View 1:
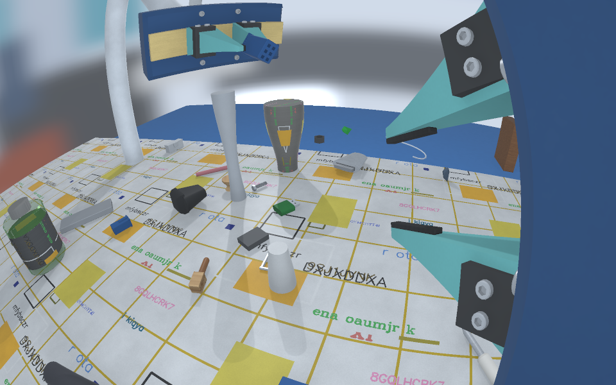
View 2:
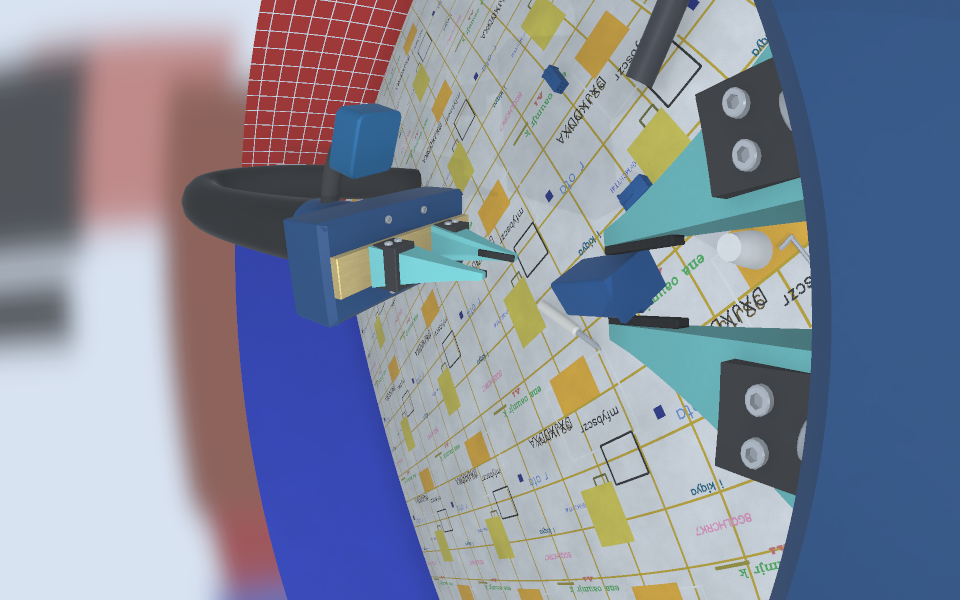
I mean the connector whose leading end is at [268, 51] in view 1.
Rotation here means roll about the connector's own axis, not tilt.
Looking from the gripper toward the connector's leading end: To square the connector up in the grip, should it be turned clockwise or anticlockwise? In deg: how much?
clockwise, 31.1 deg
